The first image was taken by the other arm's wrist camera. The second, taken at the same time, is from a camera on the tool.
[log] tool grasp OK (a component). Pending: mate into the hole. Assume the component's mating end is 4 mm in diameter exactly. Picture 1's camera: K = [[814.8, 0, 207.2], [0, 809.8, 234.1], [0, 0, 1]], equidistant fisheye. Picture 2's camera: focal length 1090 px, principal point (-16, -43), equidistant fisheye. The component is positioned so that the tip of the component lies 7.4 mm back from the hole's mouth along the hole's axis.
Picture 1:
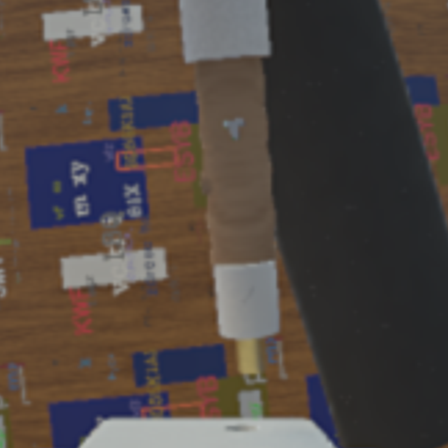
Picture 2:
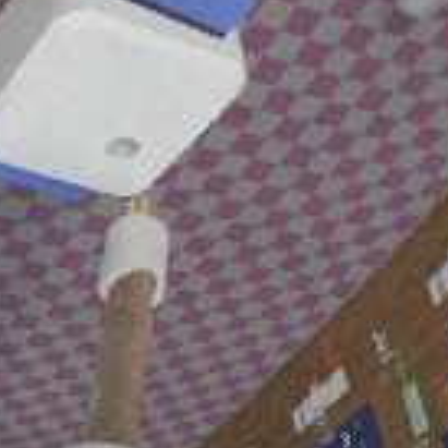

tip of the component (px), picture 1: (252, 369)
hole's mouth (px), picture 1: (241, 428)
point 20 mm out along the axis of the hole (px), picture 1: (241, 273)
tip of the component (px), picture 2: (142, 206)
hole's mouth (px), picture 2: (122, 148)
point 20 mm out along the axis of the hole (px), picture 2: (131, 277)
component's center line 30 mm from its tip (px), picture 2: (116, 391)
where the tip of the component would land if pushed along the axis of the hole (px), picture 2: (138, 162)
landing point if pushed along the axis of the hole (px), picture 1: (252, 423)
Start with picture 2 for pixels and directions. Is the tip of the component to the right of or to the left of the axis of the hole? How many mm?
right, 2.0 mm
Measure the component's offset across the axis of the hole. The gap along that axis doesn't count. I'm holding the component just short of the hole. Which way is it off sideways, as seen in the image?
Right.
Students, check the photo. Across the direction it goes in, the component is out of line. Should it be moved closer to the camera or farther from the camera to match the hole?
Closer
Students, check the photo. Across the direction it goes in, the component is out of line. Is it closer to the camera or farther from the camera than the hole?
Farther
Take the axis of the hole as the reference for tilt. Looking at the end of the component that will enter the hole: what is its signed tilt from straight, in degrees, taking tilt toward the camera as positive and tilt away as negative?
-11.6°
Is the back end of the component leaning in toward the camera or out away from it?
toward
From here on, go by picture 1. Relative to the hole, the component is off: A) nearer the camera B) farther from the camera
B
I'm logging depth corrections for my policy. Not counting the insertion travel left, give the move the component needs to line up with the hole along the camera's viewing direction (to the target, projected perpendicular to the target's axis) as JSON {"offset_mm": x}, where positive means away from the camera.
{"offset_mm": -3.5}
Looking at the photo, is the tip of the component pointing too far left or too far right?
It's pointing too far right.
